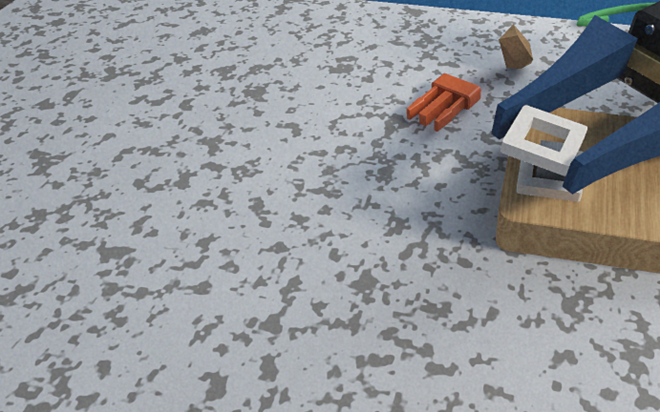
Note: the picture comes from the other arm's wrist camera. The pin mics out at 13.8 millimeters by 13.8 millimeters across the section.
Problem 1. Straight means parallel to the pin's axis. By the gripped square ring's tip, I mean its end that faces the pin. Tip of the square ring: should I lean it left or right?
Right.
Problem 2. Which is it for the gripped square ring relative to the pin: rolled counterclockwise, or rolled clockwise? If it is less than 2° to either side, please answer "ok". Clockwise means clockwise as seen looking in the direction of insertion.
clockwise
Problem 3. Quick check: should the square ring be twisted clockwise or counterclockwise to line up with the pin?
counterclockwise
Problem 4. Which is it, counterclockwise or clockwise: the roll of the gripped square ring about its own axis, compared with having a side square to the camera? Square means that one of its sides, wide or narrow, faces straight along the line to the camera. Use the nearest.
clockwise
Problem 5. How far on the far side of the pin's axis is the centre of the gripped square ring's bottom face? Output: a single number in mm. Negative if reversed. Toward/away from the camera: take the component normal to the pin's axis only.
-11.7
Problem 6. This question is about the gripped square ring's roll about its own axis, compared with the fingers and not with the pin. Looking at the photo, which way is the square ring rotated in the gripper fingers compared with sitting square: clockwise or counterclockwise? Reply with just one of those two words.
counterclockwise
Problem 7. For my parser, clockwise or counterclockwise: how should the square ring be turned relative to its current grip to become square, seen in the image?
clockwise
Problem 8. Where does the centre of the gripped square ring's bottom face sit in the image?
(543, 144)
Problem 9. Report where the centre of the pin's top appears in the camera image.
(554, 151)
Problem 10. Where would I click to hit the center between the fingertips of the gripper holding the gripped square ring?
(532, 149)
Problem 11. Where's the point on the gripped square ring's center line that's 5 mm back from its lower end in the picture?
(545, 135)
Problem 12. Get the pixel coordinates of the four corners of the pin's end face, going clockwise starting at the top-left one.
(540, 140), (570, 143), (569, 162), (538, 158)
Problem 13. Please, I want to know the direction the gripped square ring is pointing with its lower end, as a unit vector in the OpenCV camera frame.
[-0.12, 0.66, 0.74]
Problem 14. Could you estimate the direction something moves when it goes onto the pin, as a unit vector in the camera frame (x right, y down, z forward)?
[-0.02, 0.68, 0.74]
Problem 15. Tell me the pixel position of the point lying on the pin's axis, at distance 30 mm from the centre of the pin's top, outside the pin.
(565, 96)
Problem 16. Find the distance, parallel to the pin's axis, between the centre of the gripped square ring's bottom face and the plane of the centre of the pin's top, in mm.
12.1 mm
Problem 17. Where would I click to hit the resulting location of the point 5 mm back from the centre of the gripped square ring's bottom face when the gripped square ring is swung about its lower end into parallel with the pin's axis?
(544, 135)
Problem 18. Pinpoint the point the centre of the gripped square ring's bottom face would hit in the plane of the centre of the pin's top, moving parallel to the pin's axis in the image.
(539, 165)
